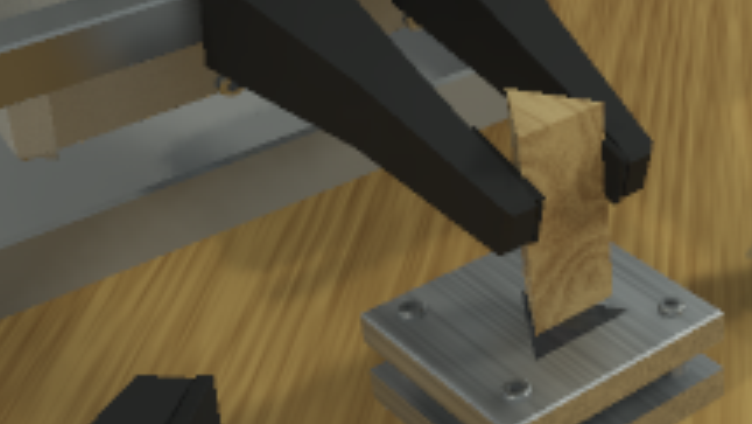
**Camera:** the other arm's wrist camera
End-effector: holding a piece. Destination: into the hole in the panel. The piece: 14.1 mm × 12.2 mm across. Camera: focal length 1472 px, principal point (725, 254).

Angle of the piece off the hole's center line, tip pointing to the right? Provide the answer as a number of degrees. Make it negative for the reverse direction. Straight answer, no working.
0
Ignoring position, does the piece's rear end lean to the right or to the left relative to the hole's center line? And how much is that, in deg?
0°
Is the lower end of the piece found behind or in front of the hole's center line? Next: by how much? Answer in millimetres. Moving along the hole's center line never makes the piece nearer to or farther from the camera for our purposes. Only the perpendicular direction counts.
0.7 mm behind
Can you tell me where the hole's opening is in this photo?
(562, 319)
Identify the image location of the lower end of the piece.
(557, 302)
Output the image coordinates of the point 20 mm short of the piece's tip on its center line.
(548, 185)
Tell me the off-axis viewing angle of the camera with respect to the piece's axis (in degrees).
54
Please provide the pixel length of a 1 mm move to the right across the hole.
6.9
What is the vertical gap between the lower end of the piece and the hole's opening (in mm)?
2.6
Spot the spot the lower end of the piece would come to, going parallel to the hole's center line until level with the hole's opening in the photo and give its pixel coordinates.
(558, 317)
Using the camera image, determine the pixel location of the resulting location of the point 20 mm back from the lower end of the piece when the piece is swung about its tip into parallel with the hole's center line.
(548, 185)
